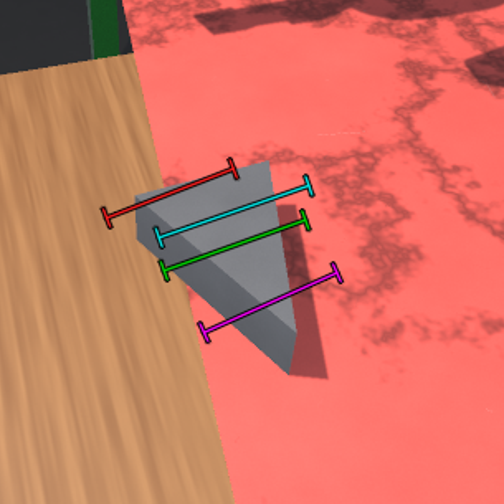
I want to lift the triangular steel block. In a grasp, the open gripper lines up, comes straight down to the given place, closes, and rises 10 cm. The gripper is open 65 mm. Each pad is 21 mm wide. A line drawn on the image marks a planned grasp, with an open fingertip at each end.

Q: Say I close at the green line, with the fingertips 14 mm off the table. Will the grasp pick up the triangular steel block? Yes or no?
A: Yes
